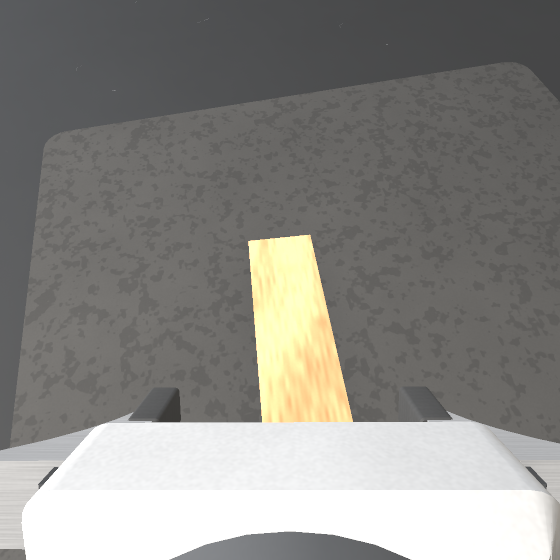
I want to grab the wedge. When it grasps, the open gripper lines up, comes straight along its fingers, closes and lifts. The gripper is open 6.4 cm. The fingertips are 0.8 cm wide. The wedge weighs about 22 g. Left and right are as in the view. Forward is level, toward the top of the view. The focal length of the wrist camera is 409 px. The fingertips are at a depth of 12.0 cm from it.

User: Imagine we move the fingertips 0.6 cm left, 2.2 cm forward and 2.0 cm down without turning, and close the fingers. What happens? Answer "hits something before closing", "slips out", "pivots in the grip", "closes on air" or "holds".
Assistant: holds

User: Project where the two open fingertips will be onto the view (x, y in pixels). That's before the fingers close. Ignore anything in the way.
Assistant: (184, 358) and (359, 356)
